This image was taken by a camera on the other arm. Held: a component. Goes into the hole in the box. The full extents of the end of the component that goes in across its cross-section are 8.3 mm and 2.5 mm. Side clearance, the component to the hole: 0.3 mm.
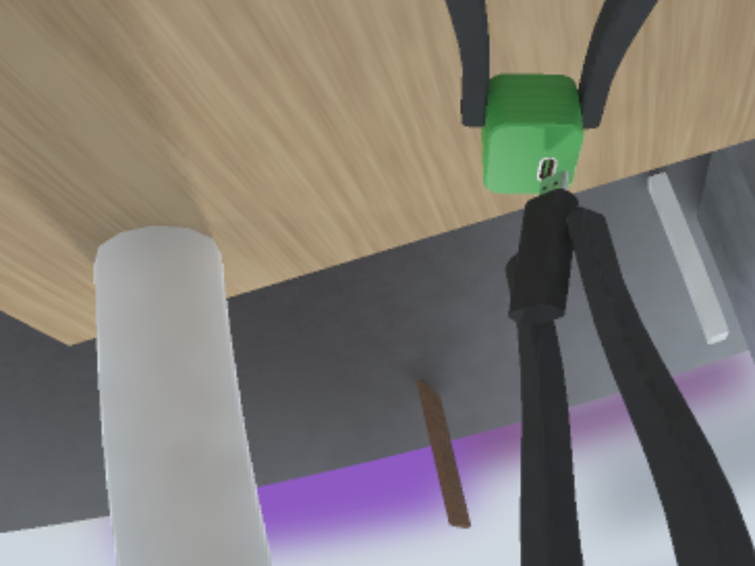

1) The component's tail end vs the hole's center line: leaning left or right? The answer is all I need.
left

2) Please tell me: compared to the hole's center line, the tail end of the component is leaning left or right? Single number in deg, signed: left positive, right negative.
11

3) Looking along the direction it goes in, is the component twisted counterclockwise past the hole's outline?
No.

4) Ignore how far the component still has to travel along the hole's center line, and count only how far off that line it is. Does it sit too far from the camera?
No.

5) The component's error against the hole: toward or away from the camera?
Toward

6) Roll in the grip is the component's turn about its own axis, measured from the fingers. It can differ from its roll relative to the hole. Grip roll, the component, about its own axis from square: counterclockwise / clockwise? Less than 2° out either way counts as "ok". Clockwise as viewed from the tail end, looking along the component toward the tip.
clockwise

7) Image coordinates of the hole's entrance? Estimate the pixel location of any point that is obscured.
(546, 169)

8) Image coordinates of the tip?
(554, 177)

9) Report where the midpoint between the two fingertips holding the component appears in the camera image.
(551, 236)

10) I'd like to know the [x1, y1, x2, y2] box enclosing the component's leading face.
[541, 169, 569, 183]

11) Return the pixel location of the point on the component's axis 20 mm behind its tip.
(545, 250)

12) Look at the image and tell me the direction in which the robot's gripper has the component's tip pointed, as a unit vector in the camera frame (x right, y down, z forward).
[0.19, -0.86, 0.48]

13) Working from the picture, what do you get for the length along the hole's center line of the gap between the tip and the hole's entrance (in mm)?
4.6

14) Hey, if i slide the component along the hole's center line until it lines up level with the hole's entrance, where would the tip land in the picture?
(553, 161)
